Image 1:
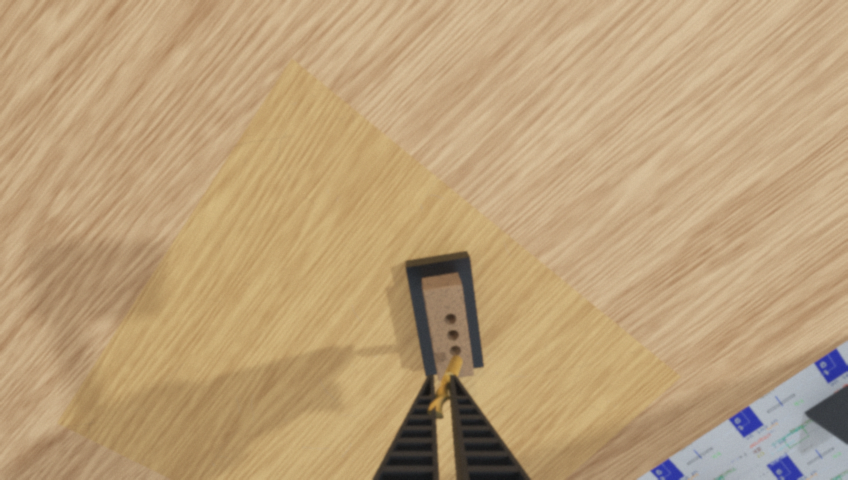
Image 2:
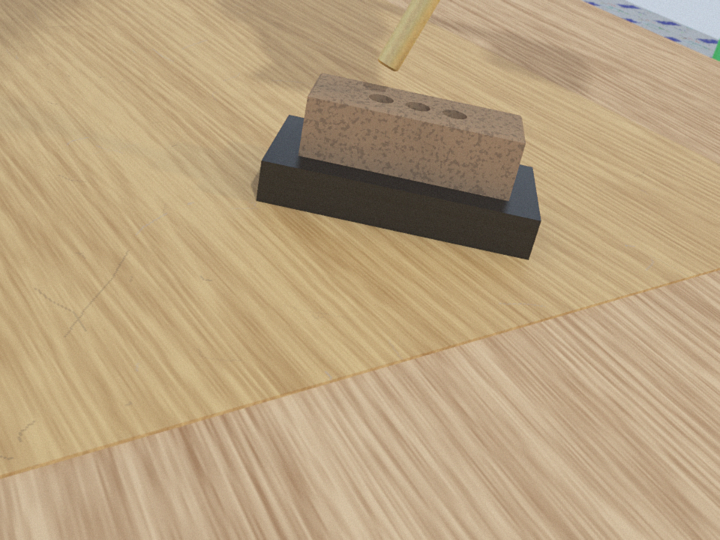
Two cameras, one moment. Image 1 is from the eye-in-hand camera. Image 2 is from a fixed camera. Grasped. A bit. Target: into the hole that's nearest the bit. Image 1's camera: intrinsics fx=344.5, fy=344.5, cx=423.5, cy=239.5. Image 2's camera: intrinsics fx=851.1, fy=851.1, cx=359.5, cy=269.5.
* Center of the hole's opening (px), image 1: (455, 350)
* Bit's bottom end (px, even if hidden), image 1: (456, 360)
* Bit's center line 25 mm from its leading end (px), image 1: (449, 378)
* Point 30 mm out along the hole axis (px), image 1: (463, 388)
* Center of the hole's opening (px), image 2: (381, 98)
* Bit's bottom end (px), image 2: (386, 66)
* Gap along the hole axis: 8.5 mm
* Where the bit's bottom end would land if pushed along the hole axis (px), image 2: (380, 98)
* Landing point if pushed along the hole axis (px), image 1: (454, 351)

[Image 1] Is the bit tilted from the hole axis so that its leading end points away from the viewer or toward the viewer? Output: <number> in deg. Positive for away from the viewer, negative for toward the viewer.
20

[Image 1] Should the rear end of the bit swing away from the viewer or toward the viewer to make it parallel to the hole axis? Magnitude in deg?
Away, 20°

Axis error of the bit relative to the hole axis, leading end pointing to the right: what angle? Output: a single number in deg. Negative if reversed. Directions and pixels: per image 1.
11

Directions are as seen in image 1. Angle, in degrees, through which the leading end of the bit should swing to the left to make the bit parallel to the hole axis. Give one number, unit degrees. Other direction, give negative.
11

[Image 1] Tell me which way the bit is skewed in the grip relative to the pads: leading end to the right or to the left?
Right

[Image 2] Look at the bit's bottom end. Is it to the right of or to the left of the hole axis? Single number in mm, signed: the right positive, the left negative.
-0.3
